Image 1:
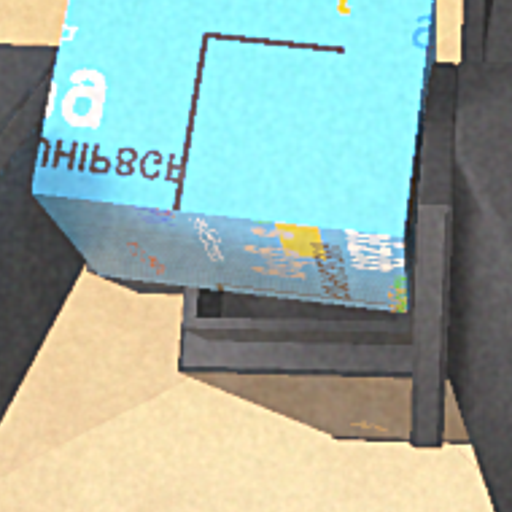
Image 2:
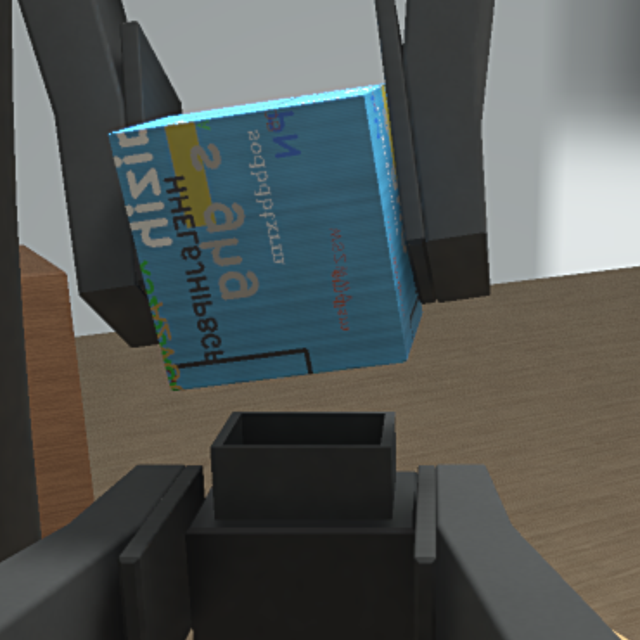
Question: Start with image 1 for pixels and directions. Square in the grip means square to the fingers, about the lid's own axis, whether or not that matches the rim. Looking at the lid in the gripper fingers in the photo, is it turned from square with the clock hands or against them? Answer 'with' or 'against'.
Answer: with

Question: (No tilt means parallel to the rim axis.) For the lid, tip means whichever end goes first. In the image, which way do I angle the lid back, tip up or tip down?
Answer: Tip up

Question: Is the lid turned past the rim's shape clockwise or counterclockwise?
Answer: clockwise

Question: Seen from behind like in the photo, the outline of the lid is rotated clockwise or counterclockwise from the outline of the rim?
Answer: clockwise

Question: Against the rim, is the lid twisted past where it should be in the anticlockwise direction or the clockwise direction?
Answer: clockwise

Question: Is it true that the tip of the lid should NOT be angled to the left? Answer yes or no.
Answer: yes

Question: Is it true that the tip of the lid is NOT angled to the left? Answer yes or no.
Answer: no

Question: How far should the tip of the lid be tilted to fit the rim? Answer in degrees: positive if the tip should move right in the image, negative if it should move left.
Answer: +9°

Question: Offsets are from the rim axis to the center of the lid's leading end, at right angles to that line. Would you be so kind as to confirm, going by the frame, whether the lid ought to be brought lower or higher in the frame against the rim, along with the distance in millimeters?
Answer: Lower, 4 mm

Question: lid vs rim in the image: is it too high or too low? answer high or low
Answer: high
